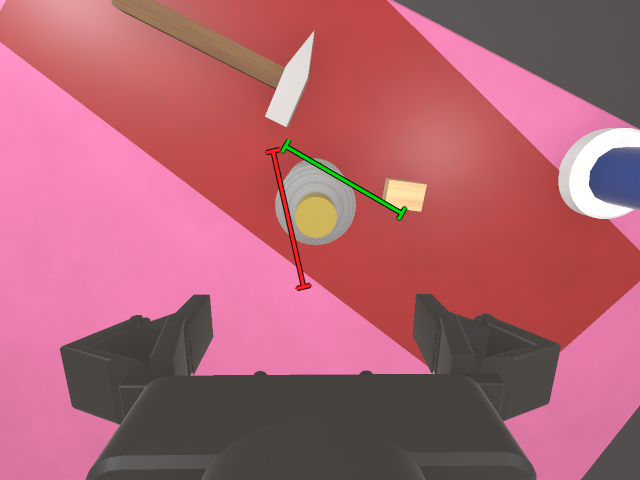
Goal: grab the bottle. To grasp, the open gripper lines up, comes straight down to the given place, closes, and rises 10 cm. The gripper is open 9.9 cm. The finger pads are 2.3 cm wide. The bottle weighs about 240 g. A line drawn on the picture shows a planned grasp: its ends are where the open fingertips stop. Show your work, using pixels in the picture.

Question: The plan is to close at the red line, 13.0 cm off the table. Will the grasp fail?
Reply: Open fingertips: [273, 151] and [303, 286]
Way in: clear.
The fingers overlap it by 1.0 cm from their tips.
They only catch its edge, so the first finger pushes it aside.
Answer: Yes.
